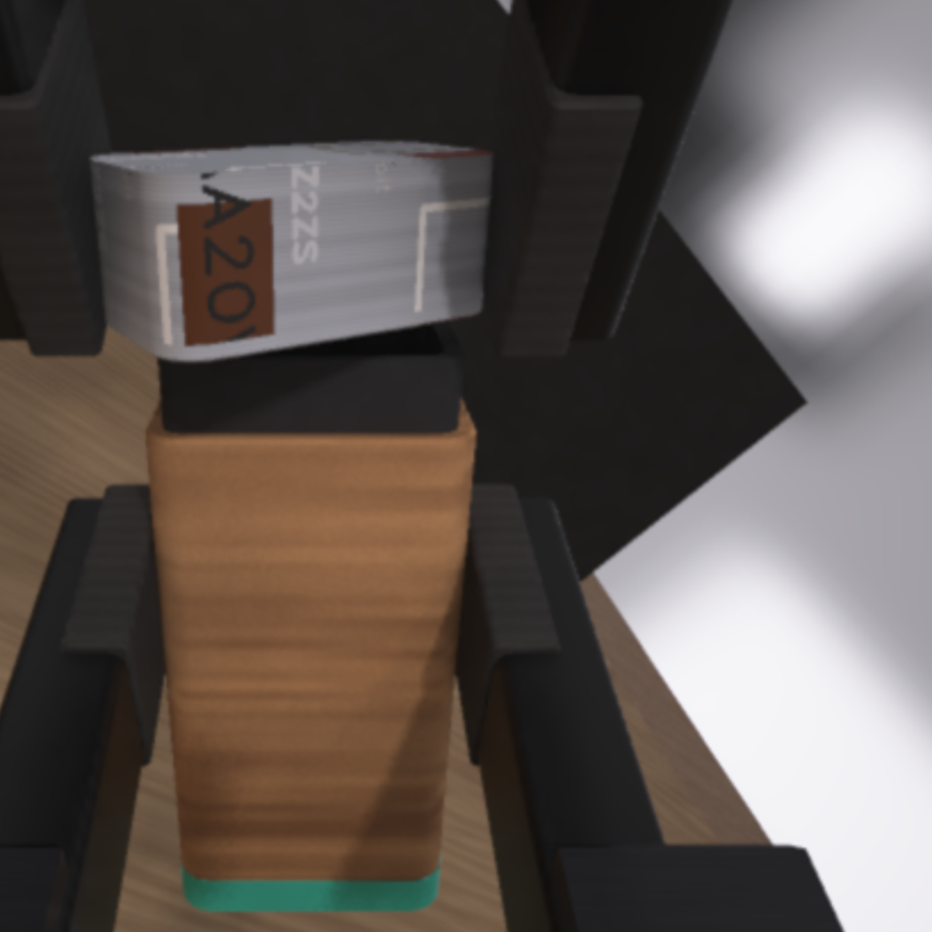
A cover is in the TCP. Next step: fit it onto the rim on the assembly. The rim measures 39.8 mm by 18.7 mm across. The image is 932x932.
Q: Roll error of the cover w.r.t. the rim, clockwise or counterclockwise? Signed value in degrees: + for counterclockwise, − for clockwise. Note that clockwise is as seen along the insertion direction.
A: 31
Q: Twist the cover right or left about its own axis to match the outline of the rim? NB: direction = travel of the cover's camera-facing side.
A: left
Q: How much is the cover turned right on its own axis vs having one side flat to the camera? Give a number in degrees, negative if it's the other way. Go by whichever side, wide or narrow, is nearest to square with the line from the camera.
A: 30
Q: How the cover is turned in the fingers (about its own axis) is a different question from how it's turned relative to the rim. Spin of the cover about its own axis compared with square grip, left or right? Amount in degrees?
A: 31° right
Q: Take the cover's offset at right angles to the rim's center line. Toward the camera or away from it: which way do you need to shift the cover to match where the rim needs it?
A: Away
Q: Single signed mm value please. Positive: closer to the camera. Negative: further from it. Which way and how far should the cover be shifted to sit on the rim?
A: -7.7
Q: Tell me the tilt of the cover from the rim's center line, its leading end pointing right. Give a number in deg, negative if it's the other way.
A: 0
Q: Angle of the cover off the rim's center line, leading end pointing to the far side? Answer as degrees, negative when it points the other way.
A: 0
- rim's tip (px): [310, 338]
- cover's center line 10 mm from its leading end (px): [298, 233]
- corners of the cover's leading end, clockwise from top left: [93, 318], [389, 277], [499, 312], [170, 368]
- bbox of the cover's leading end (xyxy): [93, 277, 499, 368]
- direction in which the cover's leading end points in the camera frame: [0.00, 0.90, 0.43]
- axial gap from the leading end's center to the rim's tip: 5.1 mm
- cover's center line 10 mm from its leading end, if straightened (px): [298, 233]
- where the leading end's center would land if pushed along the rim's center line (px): [298, 354]
